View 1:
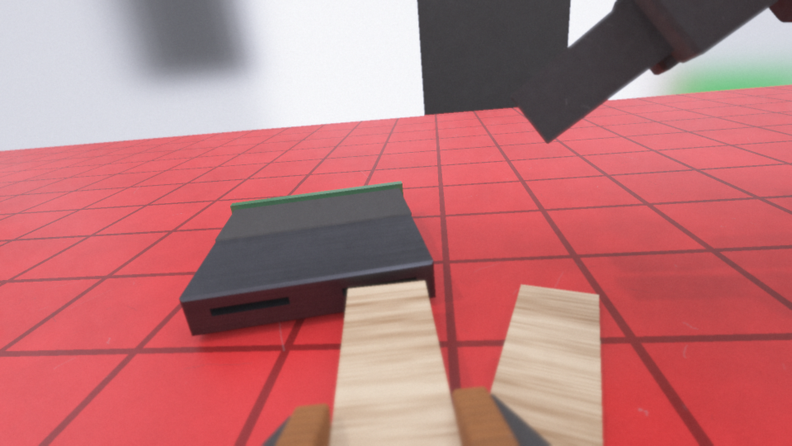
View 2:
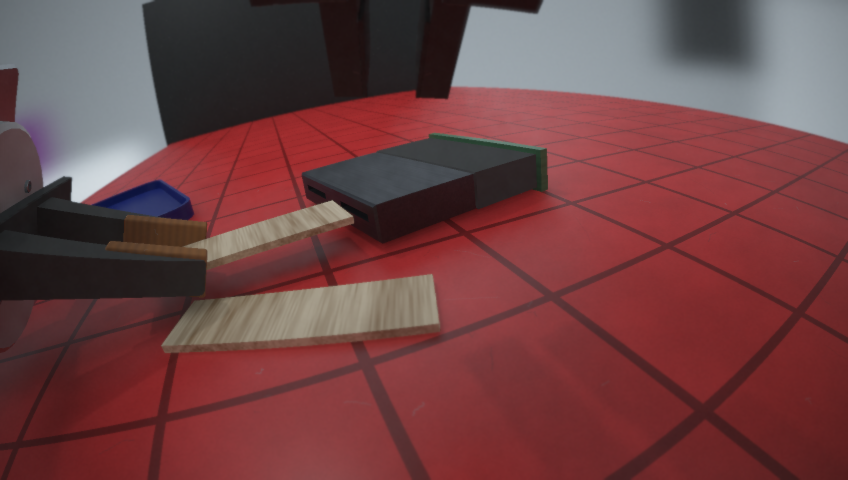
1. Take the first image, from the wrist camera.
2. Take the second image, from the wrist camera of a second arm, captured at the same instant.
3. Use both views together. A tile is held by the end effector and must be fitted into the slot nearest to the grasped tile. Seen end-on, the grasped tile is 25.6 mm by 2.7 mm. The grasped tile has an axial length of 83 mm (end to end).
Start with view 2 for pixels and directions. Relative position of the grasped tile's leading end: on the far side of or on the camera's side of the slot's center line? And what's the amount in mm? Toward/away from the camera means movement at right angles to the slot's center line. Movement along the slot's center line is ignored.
Camera's side, 3 mm
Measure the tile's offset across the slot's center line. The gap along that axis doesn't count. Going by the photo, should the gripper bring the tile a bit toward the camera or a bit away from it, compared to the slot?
A bit away from the camera, 3 mm.
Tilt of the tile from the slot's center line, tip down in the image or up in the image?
Down
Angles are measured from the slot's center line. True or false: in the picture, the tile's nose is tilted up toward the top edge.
False
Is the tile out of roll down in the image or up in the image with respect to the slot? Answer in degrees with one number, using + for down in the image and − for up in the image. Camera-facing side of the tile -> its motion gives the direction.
0.0
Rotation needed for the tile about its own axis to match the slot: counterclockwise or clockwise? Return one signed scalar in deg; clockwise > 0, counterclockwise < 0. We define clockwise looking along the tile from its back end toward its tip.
0.0
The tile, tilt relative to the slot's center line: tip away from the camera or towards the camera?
Towards
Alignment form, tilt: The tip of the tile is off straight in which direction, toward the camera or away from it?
The tip is off straight by 5.0° toward the camera.
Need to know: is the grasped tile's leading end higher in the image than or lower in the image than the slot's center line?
Higher
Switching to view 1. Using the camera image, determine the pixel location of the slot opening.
(380, 286)
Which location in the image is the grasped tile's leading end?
(386, 288)
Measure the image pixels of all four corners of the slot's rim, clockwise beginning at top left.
(341, 288), (416, 276), (417, 284), (343, 296)
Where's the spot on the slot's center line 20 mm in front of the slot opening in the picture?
(386, 320)
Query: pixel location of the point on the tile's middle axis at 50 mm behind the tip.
(392, 407)
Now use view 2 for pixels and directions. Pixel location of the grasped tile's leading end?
(343, 210)
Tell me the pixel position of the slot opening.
(353, 210)
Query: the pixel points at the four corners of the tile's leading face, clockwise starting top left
(332, 200), (353, 216), (354, 223), (334, 206)
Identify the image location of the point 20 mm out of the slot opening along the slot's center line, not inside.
(307, 226)
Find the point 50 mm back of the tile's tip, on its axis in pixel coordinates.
(218, 249)
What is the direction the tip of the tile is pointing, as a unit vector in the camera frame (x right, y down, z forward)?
[0.87, -0.29, 0.40]
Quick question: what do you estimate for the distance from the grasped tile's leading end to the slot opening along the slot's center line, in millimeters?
5 mm
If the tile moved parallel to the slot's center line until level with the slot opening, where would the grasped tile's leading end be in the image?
(354, 207)
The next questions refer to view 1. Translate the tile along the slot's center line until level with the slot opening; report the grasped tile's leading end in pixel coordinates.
(385, 280)
